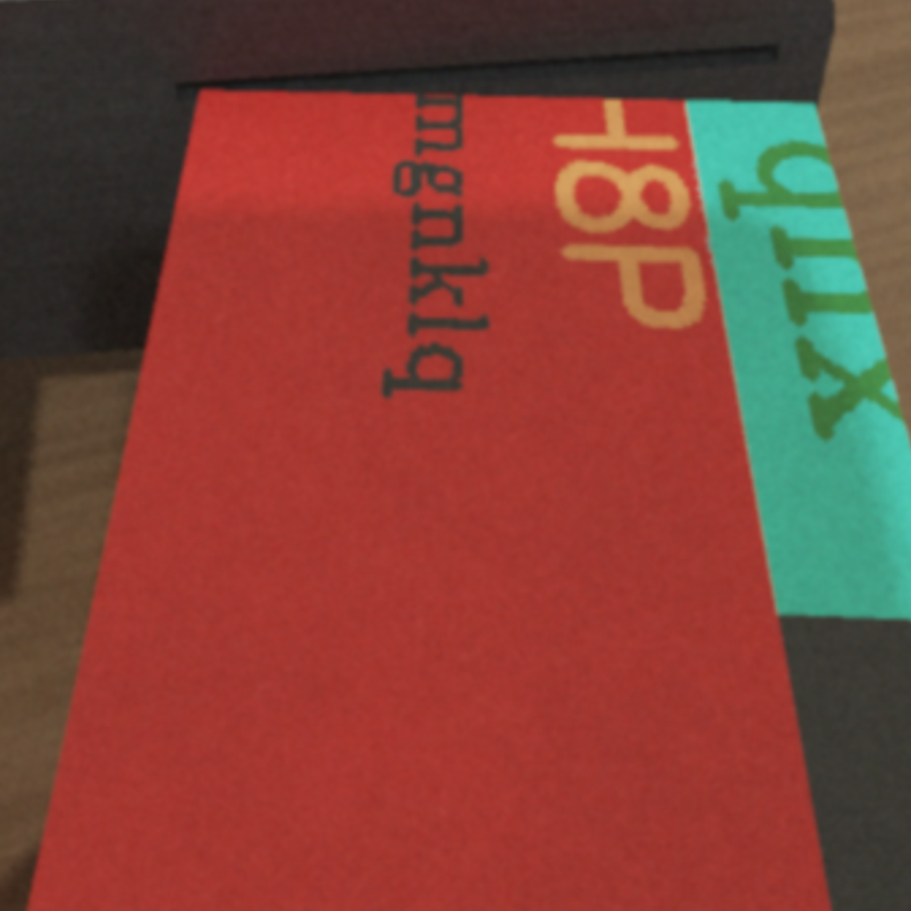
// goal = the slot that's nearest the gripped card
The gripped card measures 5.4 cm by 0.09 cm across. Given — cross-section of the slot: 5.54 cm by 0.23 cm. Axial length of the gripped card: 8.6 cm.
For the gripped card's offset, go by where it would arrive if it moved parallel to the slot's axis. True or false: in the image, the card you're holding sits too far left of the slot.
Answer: False

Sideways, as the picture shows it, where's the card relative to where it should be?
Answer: Too far right

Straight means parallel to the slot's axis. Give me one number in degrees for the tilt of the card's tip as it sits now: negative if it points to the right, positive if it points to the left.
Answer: -8.5°

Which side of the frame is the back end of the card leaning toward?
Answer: Left
